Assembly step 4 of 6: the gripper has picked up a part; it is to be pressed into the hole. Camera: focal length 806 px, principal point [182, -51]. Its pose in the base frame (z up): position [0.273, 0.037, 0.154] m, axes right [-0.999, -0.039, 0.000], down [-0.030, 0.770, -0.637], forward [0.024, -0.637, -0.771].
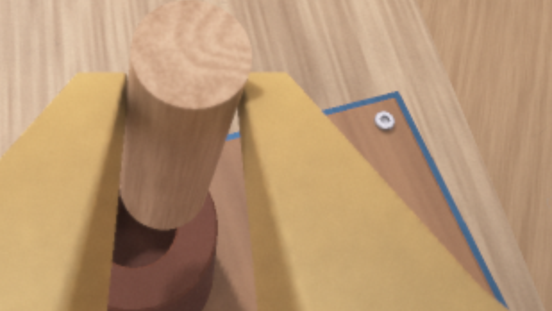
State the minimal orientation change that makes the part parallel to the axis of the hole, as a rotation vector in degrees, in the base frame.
[4, 5, 0]
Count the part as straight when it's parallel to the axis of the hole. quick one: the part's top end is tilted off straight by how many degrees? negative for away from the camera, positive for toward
+5°
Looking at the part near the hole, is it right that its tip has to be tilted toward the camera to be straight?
Yes
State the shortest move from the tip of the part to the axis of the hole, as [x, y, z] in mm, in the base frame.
[5.4, -0.2, 0.0]
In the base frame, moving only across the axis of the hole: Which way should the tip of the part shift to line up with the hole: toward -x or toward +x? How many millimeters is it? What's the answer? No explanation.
5.4 mm +x
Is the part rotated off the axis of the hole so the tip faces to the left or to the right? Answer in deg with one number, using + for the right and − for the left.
-5
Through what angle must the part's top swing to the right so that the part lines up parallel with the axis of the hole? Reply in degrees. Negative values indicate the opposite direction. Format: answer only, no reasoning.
-5
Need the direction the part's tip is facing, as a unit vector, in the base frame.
[0.09, -0.07, -0.99]
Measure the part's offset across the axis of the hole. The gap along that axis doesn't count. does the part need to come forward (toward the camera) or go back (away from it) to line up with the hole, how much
back, 1.0 mm
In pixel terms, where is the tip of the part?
[163, 185]
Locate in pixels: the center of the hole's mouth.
[135, 224]
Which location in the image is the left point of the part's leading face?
[120, 188]
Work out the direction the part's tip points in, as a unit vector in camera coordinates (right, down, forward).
[-0.09, 0.58, 0.81]
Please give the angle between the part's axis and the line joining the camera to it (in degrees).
19
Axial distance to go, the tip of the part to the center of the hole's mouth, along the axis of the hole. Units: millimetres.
17.9 mm
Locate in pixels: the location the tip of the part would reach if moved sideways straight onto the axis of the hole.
[130, 182]
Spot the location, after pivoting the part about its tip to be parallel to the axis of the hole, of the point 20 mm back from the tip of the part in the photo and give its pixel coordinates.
[161, 126]
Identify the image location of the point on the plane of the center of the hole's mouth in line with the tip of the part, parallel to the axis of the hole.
[165, 226]
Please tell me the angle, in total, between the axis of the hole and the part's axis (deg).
7
